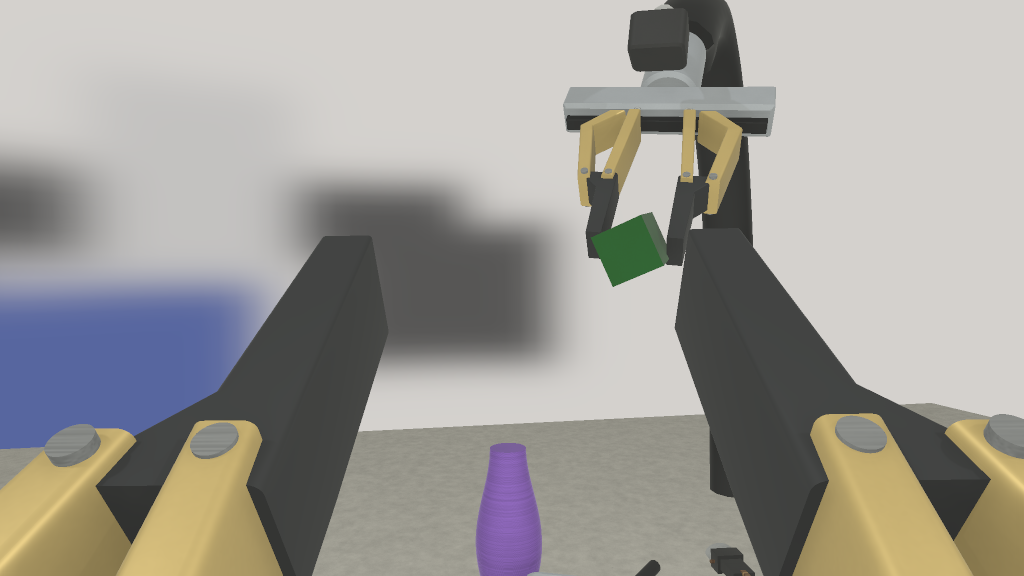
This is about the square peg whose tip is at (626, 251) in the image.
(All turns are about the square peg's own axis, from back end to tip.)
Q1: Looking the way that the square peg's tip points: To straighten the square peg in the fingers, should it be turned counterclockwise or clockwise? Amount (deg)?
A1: counterclockwise, 29°

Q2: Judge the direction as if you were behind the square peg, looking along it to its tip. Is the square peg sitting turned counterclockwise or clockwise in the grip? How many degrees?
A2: clockwise, 29°

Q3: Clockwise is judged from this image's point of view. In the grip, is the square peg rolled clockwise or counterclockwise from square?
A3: counterclockwise
